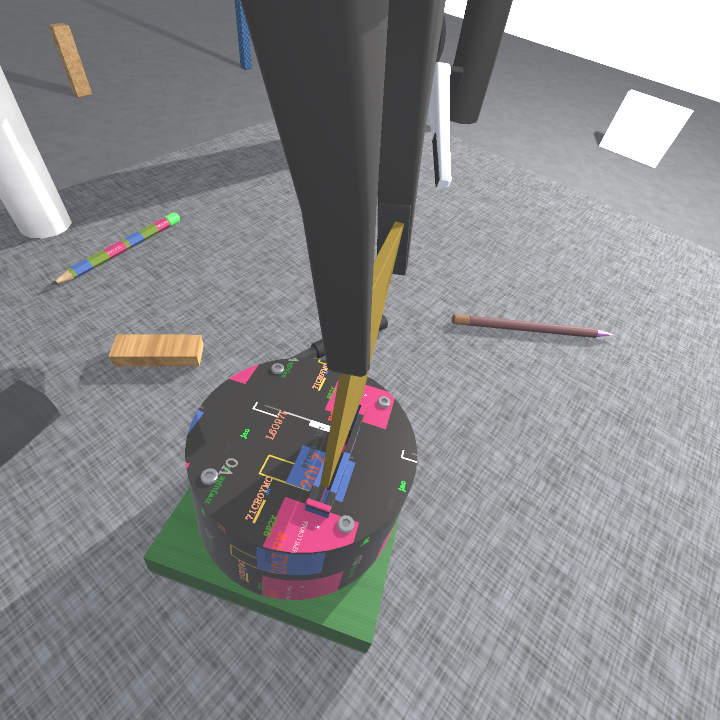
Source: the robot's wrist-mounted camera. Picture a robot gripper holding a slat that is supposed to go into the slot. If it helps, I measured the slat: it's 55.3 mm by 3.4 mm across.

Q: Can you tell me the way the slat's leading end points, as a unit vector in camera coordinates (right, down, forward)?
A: [-0.15, 0.74, 0.65]
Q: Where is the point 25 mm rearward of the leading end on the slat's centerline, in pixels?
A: (352, 396)
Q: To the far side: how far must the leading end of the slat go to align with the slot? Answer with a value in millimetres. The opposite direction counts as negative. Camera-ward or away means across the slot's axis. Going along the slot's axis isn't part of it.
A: 0
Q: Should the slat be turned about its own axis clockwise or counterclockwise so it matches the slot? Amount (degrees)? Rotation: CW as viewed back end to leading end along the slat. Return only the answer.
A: 0 degrees
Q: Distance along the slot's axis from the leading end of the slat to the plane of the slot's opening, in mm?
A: 10 mm
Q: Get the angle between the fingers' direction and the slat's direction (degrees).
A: 9 degrees
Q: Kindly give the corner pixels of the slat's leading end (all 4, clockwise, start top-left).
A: (357, 390), (363, 392), (328, 488), (319, 485)
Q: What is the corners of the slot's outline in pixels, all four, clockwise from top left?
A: (352, 402), (360, 405), (324, 503), (314, 499)
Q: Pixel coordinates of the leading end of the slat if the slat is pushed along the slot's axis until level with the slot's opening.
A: (341, 447)
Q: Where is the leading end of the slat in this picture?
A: (344, 433)
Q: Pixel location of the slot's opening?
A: (340, 447)
